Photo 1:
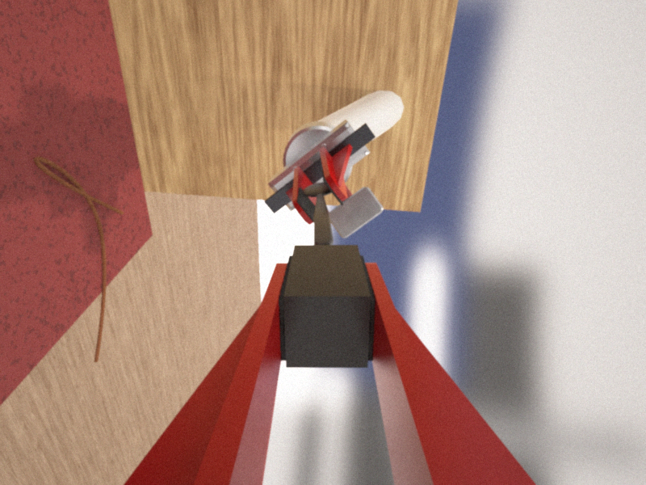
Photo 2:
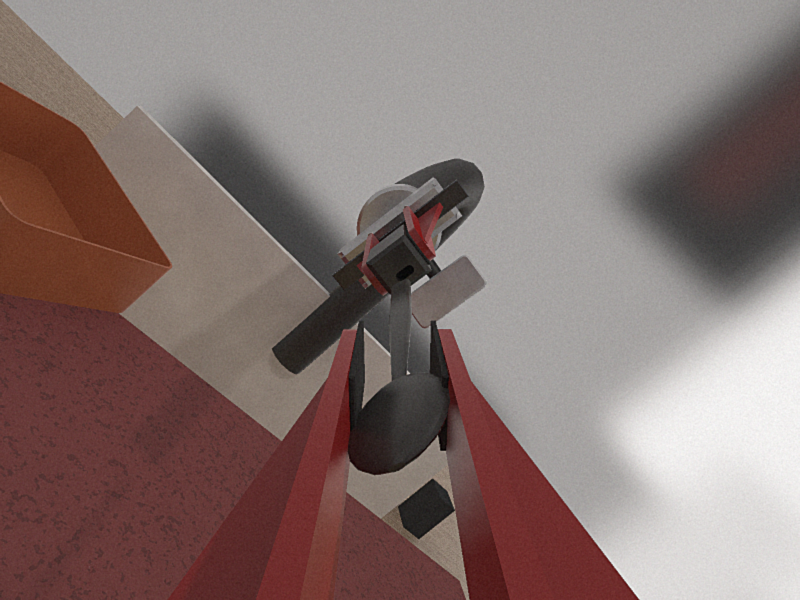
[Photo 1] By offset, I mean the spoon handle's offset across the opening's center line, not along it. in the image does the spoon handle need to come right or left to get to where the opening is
right
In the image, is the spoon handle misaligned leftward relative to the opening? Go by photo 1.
Yes
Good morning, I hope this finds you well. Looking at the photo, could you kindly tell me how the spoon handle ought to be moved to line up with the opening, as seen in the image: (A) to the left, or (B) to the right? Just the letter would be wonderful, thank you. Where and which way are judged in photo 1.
B
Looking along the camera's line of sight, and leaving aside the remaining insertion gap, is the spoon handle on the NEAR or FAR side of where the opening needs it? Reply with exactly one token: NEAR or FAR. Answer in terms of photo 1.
FAR
